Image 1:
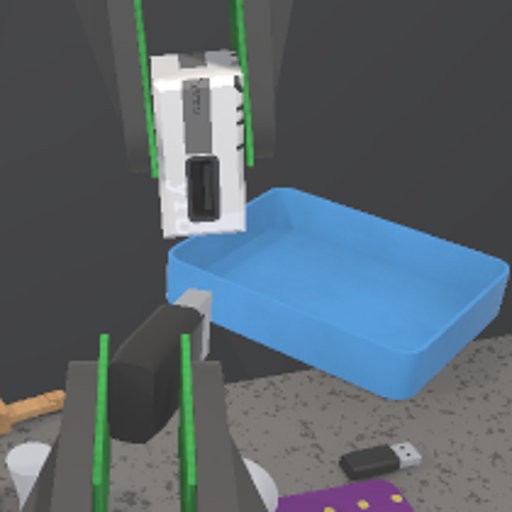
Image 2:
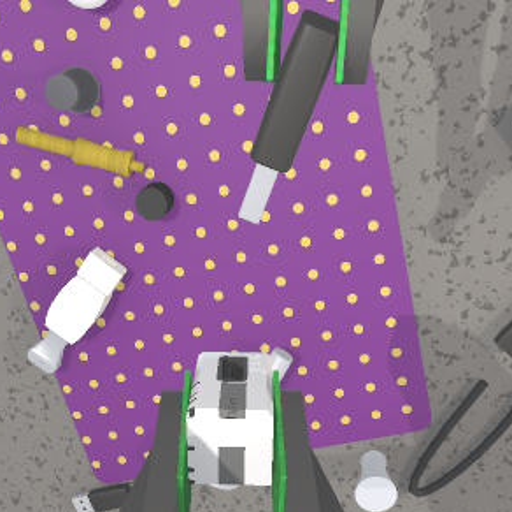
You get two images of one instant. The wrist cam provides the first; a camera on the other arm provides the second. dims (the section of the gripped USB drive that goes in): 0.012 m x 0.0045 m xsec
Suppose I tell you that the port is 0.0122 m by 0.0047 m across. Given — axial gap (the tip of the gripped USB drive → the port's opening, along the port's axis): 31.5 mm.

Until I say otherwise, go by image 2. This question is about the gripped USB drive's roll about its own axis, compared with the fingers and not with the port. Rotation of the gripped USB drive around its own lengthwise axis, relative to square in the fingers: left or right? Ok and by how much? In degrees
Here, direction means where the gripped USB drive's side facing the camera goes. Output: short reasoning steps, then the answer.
Across its tip, its midline runs from (241, 205) to (261, 213)
Square in the fingers, that would run from (241, 206) to (261, 213)
So it's rolled about 2° left
So: left, 2°
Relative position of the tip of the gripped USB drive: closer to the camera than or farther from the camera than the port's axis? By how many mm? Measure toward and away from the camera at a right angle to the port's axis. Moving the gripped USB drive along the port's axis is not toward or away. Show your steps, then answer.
Image 2: tip at (251, 209), port at (232, 368)
Image 1: tip at (198, 321), port at (203, 189)
Let g be the gap along the axis, d the offset away from image 2's camera, and s the offset to the right in image 2
s ≈ 3.5 mm
In image 2 it looks 33.1 mm out along the axis: 0.92 g + 0.39 d = 33.1
In image 1 it looks 22.6 mm out along the axis: 0.43 g + 0.9 d - 0.07 s = 22.6
Solving: g = 31.6 mm, d = 10.3 mm
So: farther, 10.3 mm
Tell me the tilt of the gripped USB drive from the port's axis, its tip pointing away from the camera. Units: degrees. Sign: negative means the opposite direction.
14
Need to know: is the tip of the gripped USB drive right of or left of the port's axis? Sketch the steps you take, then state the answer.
Tip at (251, 209), port at (232, 368)
Gap along the axis ≈ 31.5 mm
Pushed straight in, it lands at (248, 350)
Its miss has a component of 15.6 px right
Scale that way ≈ 4.49 px/mm
Offset = 15.6 / 4.49 = 3.5 mm
So: right
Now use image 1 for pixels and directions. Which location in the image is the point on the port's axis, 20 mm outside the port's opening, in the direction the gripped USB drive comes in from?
(210, 237)
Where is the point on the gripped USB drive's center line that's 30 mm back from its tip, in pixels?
(144, 385)
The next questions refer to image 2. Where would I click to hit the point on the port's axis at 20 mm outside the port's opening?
(233, 277)
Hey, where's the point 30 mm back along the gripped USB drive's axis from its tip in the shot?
(306, 63)
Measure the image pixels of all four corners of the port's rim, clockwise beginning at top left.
(223, 357), (244, 357), (243, 380), (220, 379)
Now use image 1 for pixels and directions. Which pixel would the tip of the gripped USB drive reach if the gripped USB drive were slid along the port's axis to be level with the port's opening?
(189, 238)
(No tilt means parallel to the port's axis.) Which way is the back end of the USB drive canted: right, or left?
It's canted left.
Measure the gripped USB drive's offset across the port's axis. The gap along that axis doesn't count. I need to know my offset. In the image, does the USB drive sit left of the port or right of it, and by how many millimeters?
Left of it, 4.0 mm
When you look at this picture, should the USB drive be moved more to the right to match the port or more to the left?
right
